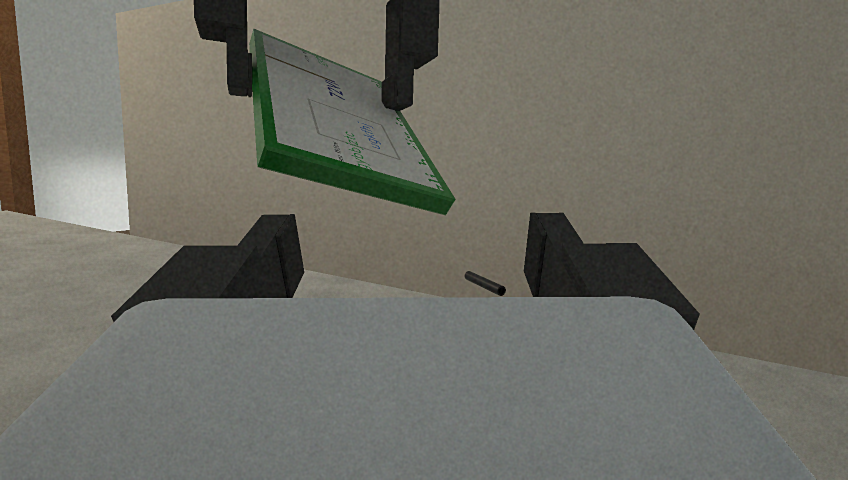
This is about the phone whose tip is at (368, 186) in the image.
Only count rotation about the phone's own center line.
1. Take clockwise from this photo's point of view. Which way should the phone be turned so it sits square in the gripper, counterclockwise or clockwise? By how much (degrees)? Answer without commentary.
Counterclockwise, 15 deg
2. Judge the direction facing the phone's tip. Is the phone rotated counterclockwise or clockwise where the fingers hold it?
Clockwise
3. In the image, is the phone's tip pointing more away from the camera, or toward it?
Toward
